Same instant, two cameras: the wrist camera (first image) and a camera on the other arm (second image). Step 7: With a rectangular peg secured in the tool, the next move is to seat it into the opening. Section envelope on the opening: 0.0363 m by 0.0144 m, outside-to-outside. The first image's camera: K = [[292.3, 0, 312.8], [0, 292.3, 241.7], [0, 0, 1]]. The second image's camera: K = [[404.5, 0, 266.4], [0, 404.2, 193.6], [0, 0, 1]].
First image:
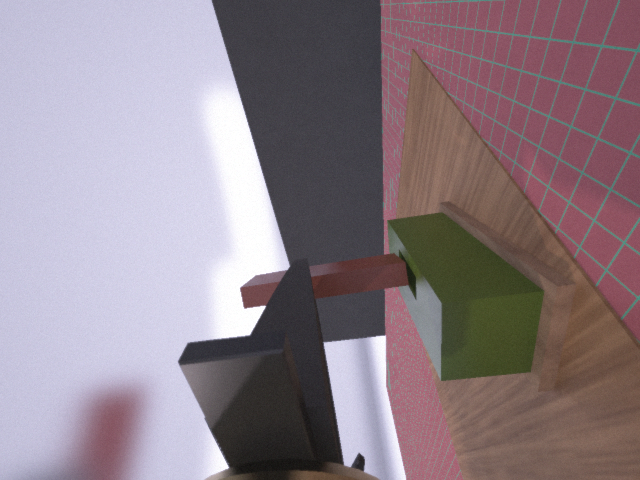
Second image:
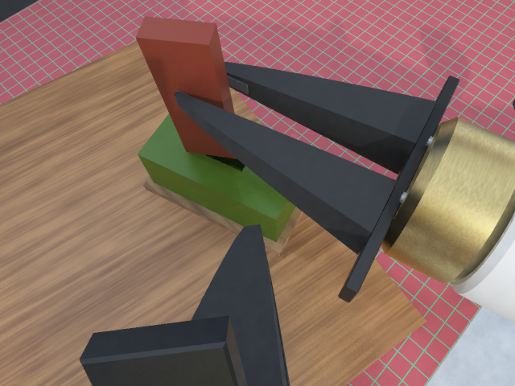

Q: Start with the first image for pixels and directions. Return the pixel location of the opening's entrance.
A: (407, 272)
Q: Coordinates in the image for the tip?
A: (400, 267)
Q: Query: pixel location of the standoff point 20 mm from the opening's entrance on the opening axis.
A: (374, 277)
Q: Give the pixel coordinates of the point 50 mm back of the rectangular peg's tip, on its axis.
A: (325, 279)
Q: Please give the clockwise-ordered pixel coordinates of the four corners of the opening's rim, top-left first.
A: (399, 250), (415, 277), (416, 299), (400, 269)
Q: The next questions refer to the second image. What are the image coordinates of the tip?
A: (213, 146)
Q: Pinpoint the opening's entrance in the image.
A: (224, 152)
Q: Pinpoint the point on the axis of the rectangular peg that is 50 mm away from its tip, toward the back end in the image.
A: (198, 101)
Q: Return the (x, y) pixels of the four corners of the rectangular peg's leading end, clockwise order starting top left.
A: (191, 135), (240, 141), (236, 158), (186, 151)
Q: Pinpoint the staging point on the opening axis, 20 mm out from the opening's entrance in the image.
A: (220, 135)
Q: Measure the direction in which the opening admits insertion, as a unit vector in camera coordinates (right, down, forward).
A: [0.02, 0.45, 0.89]
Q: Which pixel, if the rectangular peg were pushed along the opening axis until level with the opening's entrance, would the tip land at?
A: (213, 148)
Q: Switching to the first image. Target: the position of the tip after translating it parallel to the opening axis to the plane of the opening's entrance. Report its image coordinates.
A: (403, 267)
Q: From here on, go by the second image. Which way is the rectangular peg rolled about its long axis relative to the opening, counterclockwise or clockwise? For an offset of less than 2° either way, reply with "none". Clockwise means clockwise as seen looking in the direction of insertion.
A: counterclockwise
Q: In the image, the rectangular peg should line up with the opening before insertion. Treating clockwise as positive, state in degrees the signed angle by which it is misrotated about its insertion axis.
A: -17°
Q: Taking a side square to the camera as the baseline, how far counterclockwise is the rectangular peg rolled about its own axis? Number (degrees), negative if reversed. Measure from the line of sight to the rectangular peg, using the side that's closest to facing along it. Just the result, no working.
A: -29
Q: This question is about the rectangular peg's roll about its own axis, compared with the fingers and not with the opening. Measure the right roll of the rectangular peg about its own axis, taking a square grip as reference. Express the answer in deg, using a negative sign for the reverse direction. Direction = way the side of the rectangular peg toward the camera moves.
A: 19
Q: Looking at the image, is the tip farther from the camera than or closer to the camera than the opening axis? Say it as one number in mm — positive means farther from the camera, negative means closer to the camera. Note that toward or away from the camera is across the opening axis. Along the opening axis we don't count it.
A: 5.2
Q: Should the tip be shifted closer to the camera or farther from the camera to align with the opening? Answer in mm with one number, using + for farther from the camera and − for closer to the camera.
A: -5.2
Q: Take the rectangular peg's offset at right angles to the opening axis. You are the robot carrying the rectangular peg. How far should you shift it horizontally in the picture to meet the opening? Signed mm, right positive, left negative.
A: +6.4 mm
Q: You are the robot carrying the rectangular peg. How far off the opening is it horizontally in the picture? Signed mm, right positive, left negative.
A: -6.4 mm
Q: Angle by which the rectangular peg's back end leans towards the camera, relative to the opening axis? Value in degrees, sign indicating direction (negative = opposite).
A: 1
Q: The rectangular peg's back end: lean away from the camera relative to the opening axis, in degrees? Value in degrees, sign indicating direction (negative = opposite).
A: -1
